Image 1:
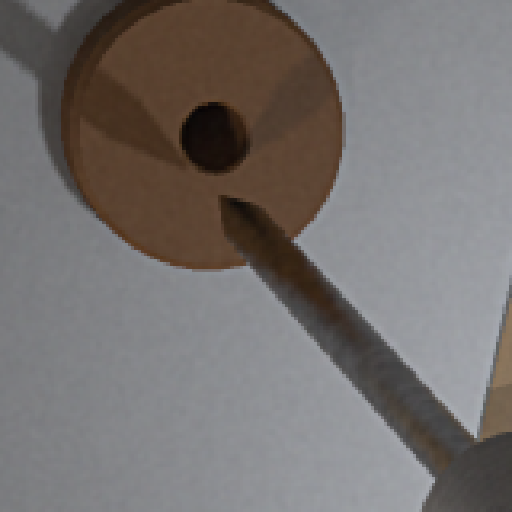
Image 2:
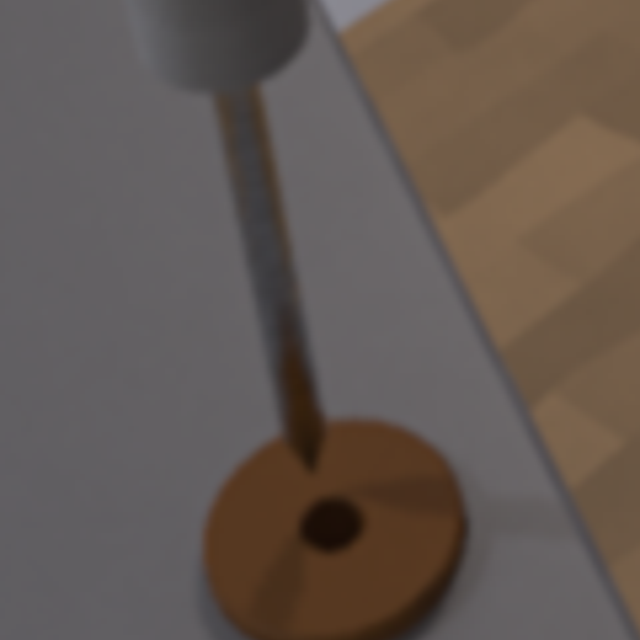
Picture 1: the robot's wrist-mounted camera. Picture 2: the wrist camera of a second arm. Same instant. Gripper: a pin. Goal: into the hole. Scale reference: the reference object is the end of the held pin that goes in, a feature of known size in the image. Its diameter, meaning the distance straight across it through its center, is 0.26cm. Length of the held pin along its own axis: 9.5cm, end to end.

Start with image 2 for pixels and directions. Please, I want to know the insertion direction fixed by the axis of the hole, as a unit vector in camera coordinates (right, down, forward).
[0.04, 0.74, 0.67]
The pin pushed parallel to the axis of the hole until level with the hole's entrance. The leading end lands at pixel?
[316, 488]
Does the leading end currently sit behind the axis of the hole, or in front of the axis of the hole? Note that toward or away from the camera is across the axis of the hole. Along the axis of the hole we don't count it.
behind
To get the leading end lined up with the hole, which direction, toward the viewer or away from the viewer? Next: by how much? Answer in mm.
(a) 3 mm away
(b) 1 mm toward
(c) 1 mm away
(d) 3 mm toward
d
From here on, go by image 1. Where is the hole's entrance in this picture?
[215, 138]
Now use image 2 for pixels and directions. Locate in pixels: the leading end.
[312, 472]
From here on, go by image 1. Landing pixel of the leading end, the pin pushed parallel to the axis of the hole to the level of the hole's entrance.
[210, 186]
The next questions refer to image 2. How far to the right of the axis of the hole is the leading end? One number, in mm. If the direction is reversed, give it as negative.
0
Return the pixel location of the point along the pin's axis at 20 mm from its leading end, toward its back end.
[268, 249]
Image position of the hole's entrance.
[333, 523]
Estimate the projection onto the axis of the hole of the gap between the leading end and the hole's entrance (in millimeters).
2 mm
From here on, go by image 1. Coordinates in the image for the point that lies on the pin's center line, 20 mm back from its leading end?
[361, 354]
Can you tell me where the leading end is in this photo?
[221, 198]
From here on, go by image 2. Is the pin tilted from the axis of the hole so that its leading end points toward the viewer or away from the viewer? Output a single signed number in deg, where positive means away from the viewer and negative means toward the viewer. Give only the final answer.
-1.1
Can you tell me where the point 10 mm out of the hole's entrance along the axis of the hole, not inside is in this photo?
[306, 423]
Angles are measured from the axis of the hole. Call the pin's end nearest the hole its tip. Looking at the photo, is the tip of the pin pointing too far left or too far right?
It's pointing too far left.
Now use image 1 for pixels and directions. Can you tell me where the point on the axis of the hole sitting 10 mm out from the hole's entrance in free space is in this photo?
[288, 206]
